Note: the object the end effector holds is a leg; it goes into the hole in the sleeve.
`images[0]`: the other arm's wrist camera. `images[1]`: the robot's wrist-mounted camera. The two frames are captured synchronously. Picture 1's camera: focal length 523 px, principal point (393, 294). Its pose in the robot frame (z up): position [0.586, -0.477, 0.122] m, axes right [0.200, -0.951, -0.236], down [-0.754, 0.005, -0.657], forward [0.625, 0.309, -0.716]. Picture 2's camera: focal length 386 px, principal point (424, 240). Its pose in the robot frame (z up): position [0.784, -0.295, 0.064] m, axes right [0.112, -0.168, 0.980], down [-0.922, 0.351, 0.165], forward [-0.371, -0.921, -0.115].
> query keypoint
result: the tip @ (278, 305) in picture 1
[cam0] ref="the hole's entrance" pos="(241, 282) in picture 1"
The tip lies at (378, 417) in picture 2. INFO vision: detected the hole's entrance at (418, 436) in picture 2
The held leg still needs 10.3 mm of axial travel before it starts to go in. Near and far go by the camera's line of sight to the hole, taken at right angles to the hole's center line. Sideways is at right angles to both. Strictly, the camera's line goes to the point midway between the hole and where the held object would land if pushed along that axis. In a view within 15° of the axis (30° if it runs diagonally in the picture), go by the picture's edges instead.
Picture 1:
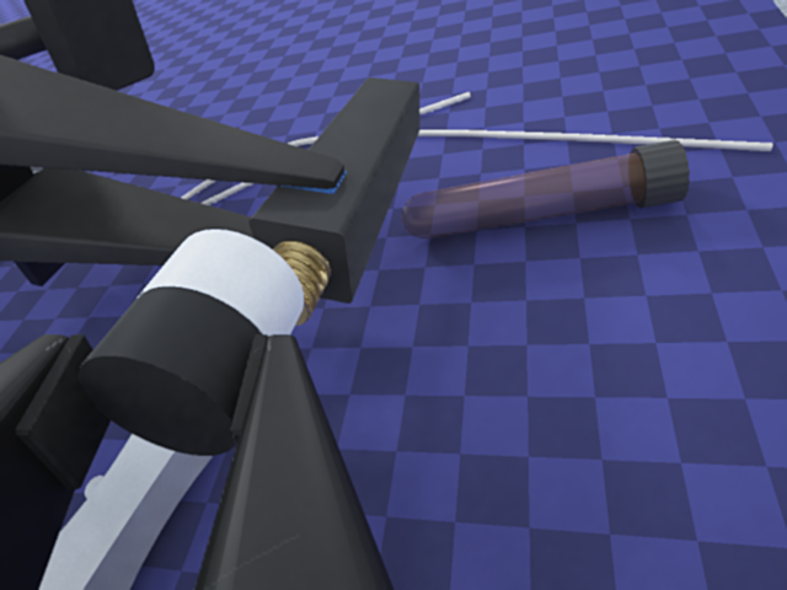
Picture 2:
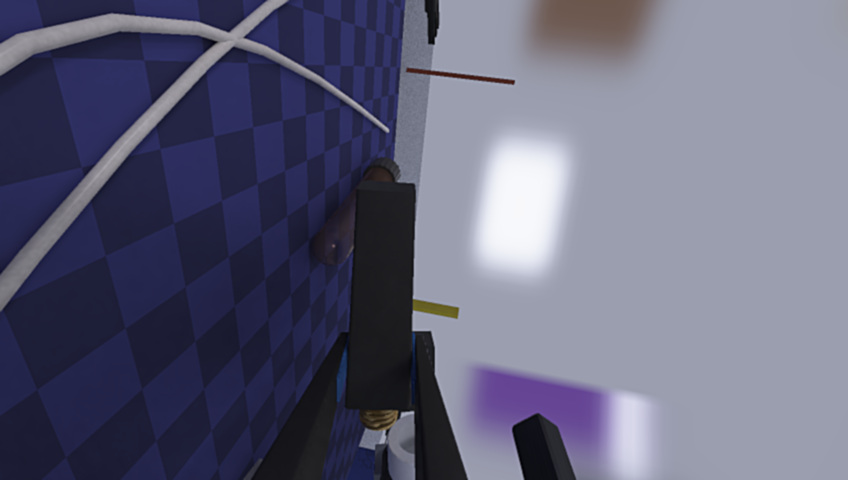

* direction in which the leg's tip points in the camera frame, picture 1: [-0.28, 0.71, -0.64]
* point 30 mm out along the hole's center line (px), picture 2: (417, 379)
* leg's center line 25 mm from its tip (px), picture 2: (380, 365)
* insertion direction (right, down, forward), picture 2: [0.00, 0.93, 0.36]
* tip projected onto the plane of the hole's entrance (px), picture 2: (379, 436)
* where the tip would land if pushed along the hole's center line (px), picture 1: (260, 338)
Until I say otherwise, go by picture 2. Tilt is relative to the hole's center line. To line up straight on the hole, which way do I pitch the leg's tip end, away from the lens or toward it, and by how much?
Away from the lens, 3°
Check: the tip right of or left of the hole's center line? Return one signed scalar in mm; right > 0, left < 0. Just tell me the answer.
-16
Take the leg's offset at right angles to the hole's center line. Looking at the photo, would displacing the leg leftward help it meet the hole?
No
